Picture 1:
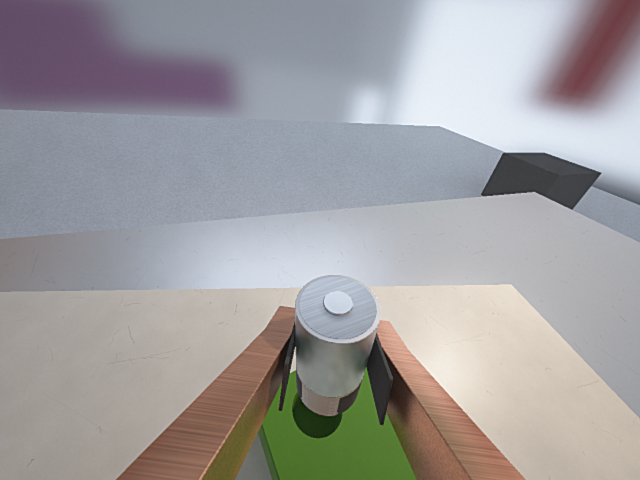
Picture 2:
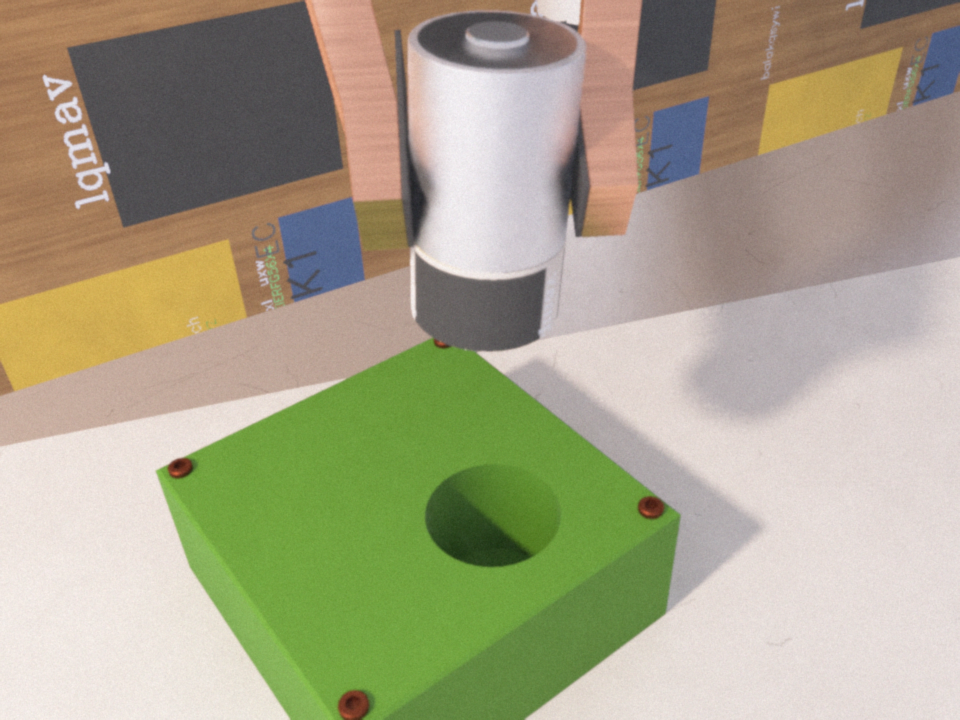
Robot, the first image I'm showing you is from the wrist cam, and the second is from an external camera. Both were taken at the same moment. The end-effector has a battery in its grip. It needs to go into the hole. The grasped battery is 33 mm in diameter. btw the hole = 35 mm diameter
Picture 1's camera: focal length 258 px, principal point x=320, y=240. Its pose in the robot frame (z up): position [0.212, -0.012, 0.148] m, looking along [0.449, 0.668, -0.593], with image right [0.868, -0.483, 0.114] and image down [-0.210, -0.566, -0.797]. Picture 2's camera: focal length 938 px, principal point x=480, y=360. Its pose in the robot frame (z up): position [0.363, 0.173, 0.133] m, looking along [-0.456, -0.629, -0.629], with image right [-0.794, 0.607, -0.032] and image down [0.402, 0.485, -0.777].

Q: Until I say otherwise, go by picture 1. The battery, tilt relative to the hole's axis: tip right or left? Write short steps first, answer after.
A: Tip at x=327, y=380
50 mm back along its center line: x=335, y=321
If it were straight, that would be at x=343, y=322
The difference has a component of 8.1 px left
At about 2.47 px/mm, that's 8.1 / 2.47 = 3.3 mm
Its back end leans asin(3.3 / 50) = 4° that way, so its tip points right
Answer: right
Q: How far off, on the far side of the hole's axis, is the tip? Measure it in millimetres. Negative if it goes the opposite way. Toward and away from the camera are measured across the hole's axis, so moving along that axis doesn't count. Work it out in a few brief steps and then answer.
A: Picture 1: tip at x=327, y=380, hole at x=317, y=407
Picture 2: tip at x=484, y=308, hole at x=492, y=512
Let g be the gap along the axis, d the offset away from picture 1's camera, and s the offset to the right in picture 1
s ≈ 1.6 mm
In picture 1 it looks 13.0 mm out along the axis: 0.36 g + 0.93 d - 0.01 s = 13.0
In picture 2 it looks 45.6 mm out along the axis: 0.67 g - 0.74 d + 0.12 s = 45.6
Solving: g = 58.3 mm, d = -8.6 mm
Answer: -8.6
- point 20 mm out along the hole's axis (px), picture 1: x=321, y=394
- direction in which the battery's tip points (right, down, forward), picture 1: [-0.05, 0.80, 0.59]
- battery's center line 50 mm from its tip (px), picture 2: x=494, y=95
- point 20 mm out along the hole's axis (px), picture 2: x=490, y=457
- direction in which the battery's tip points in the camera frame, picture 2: [-0.04, 0.78, 0.62]
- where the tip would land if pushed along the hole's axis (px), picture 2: x=491, y=487
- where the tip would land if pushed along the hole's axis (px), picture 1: x=316, y=422
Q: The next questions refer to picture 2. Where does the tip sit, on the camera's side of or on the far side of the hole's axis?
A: far side
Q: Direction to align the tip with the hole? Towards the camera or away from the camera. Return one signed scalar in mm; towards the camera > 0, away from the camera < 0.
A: +8.9
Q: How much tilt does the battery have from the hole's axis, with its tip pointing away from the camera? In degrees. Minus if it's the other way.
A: 0
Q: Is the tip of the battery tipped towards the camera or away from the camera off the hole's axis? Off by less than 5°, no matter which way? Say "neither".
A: neither
